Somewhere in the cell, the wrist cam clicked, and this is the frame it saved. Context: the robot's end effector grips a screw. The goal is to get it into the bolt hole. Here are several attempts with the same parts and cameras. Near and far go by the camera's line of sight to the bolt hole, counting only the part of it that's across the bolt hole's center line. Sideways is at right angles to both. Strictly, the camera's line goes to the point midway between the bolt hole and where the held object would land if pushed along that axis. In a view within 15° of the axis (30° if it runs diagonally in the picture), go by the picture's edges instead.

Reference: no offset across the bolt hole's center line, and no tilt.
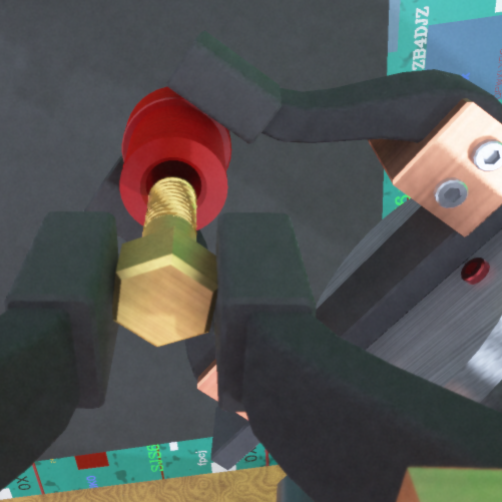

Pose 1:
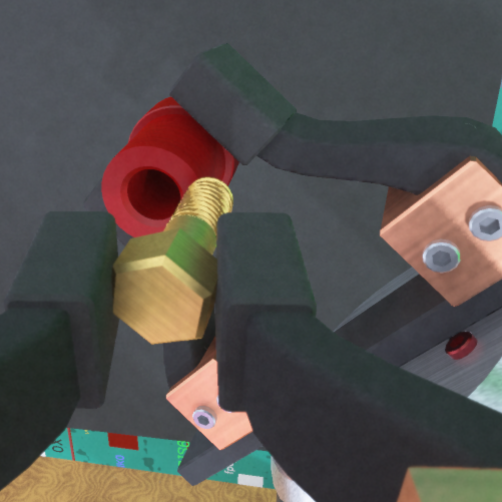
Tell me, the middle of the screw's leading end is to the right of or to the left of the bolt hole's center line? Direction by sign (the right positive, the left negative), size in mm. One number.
8.2
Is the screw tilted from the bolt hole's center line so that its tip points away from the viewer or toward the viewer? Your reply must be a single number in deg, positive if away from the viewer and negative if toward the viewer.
-1
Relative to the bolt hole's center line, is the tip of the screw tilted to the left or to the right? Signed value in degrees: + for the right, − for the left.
-1
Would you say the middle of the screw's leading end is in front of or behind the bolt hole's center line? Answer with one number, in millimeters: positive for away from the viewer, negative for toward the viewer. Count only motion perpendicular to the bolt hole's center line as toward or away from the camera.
-6.0
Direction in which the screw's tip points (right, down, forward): [0.29, -0.52, 0.80]
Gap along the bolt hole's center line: 0.2 mm

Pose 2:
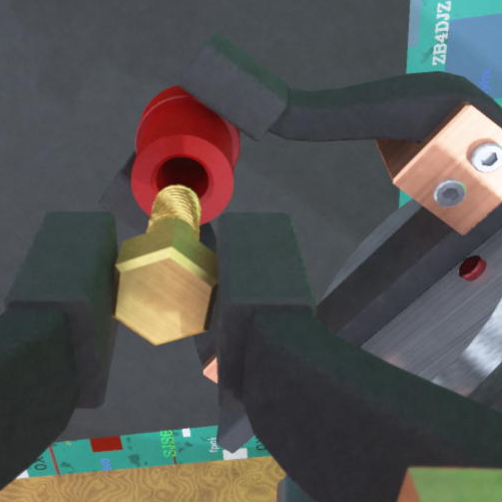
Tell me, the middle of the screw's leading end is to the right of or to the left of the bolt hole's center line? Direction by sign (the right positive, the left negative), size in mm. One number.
-0.2
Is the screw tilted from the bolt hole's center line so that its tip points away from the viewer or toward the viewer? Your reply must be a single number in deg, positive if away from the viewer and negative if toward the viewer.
5
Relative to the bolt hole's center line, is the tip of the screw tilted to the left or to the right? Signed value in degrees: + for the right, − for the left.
0
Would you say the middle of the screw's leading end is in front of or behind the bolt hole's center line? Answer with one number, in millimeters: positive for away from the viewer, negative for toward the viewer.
-0.1
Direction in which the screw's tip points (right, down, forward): [0.08, -0.46, 0.89]
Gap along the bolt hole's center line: 8.7 mm

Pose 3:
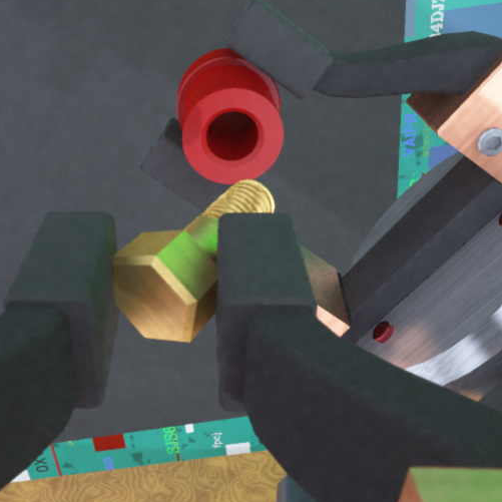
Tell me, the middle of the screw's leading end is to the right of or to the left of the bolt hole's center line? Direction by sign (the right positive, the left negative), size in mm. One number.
1.6
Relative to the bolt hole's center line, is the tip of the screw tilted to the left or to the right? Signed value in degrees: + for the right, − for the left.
31
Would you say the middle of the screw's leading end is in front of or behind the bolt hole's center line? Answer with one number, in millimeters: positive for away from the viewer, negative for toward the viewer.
4.0
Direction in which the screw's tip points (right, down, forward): [0.55, -0.49, 0.68]
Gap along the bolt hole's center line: 17.9 mm

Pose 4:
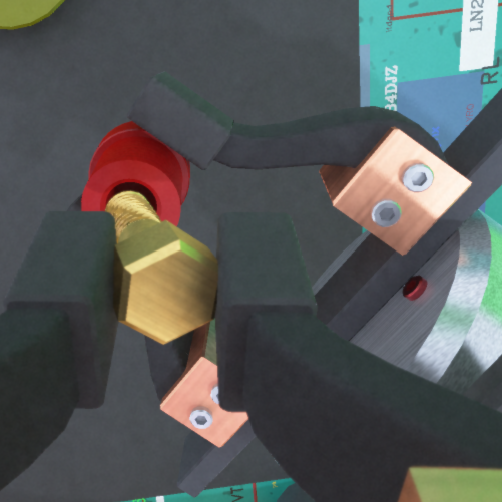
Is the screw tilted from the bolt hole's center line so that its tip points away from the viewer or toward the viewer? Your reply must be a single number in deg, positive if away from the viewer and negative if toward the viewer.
6
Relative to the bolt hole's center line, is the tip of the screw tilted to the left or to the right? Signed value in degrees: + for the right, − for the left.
-16
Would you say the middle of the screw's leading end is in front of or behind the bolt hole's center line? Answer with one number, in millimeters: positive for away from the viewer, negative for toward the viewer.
-3.2
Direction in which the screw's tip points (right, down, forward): [-0.25, -0.40, 0.88]
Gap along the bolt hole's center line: 9.8 mm

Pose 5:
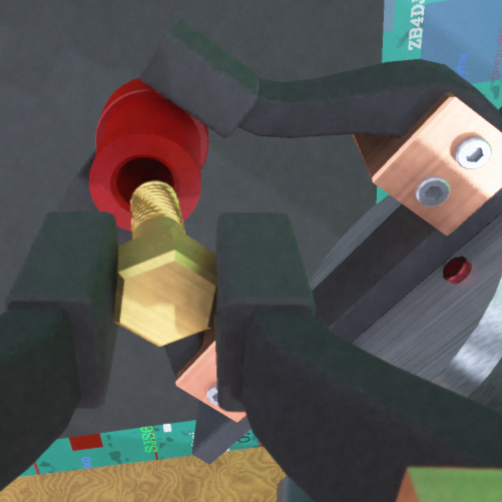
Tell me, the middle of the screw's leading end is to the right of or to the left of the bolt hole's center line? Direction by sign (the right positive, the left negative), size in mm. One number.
1.9
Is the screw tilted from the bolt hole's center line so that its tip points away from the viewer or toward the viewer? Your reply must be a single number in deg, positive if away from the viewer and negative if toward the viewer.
5
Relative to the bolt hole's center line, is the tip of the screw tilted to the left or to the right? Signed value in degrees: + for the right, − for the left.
-6
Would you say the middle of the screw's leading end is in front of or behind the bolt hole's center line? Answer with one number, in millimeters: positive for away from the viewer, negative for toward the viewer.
2.3
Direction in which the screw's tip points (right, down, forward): [-0.07, -0.49, 0.87]
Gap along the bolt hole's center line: 0.7 mm

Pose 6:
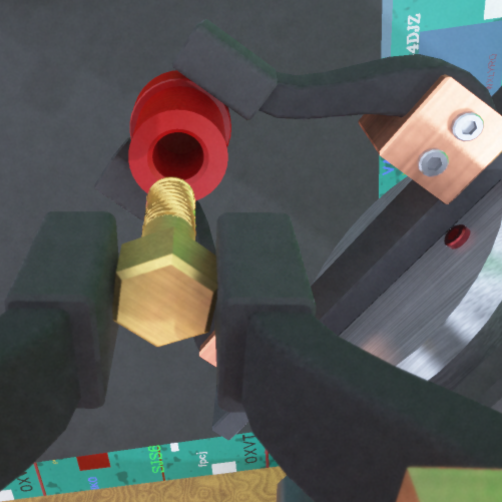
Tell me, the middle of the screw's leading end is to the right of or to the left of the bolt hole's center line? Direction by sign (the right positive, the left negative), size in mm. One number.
-0.6
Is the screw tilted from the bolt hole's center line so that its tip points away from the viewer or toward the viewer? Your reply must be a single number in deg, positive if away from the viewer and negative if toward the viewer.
-2
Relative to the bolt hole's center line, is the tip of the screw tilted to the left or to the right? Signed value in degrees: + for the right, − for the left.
-1
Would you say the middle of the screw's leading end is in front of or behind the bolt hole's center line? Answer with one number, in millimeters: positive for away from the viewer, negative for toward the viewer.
1.4
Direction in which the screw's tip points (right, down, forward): [0.04, -0.53, 0.85]
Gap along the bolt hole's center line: 14.0 mm

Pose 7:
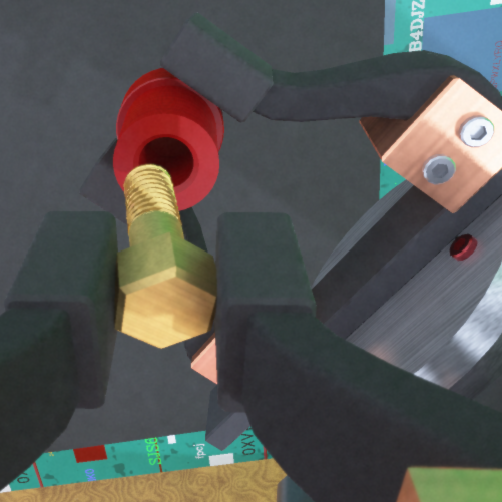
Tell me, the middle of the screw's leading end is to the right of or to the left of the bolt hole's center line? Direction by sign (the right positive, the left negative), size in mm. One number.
-2.5
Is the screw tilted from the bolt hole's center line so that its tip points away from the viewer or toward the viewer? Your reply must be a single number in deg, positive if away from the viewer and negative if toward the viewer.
-6
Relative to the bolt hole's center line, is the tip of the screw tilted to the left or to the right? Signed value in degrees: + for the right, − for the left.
-10
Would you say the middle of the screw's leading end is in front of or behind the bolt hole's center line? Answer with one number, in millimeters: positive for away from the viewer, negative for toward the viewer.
0.4
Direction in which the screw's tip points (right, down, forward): [-0.11, -0.63, 0.77]
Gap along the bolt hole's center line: 7.5 mm
